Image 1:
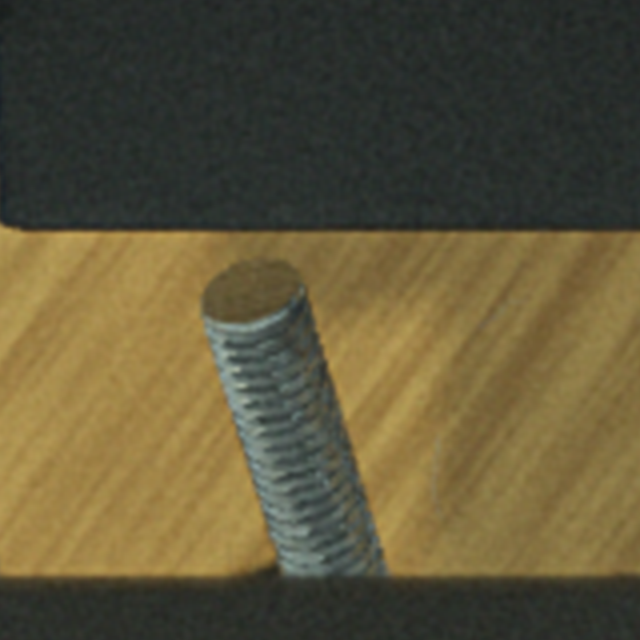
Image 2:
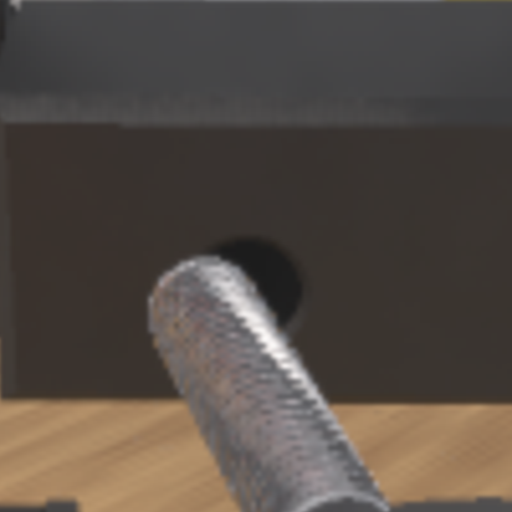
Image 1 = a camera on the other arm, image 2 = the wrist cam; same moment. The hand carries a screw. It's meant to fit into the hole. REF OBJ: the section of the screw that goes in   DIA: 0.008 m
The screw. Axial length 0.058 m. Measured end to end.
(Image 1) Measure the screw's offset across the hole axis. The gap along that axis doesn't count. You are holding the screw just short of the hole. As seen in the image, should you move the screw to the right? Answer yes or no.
Yes
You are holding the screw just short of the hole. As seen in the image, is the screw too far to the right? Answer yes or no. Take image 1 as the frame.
No
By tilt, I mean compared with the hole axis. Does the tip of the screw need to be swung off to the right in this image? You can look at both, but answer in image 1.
Yes.
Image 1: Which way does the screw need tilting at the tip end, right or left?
Right
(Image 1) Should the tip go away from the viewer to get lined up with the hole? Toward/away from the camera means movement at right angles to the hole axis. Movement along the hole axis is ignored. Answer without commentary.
yes
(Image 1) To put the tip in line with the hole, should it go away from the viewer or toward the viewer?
away
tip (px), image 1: [249, 290]
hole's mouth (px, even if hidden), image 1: [291, 118]
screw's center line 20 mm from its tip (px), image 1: [317, 514]
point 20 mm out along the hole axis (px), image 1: [289, 355]
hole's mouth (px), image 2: [247, 294]
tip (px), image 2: [201, 307]
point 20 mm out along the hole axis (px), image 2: [242, 418]
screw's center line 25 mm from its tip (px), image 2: [294, 475]
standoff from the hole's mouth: 1.13 cm
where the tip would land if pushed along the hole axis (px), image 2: [206, 244]
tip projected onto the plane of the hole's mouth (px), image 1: [249, 150]
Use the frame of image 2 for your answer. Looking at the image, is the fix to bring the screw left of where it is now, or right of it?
The fix is to bring it right.
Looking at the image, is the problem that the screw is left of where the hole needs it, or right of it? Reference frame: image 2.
It's left of it.
